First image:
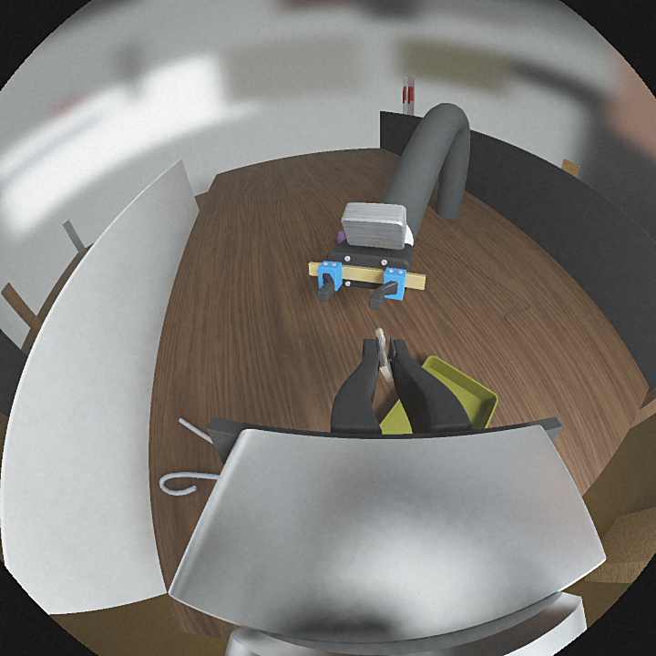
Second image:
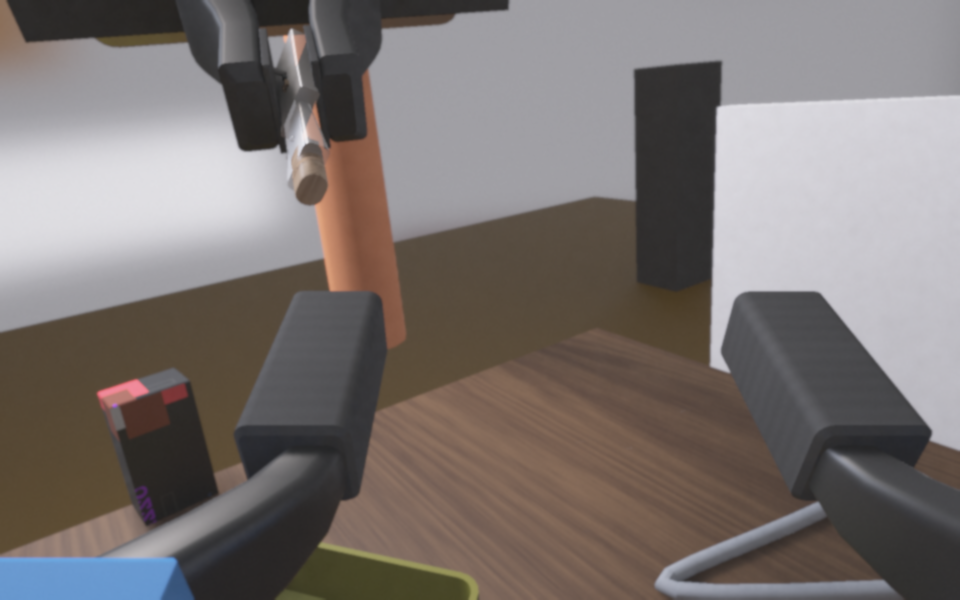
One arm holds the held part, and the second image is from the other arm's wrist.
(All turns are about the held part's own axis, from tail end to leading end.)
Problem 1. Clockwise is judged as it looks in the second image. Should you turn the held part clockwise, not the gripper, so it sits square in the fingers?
No

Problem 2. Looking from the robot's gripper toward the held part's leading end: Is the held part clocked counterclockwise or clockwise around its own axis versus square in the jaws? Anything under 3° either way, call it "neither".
Counterclockwise

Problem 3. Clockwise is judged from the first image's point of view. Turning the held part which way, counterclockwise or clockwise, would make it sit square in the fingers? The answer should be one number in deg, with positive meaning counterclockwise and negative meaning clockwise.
-29
